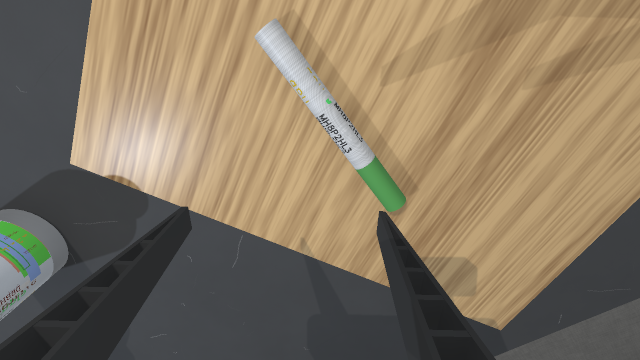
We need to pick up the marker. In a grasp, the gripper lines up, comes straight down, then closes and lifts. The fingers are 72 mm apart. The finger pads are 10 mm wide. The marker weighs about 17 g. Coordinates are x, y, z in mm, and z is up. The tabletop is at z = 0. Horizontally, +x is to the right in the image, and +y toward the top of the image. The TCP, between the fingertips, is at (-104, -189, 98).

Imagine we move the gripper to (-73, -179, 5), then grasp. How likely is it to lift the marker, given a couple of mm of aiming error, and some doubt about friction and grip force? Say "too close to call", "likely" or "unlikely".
likely

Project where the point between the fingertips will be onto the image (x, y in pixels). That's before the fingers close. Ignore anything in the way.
(348, 130)

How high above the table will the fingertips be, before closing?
5 mm

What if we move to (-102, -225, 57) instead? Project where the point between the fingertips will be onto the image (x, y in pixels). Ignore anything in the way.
(300, 236)

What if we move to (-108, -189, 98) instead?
(275, 219)

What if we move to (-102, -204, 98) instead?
(291, 252)

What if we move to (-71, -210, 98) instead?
(367, 265)

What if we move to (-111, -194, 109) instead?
(263, 249)

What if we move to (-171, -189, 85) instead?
(130, 202)

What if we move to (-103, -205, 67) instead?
(296, 214)
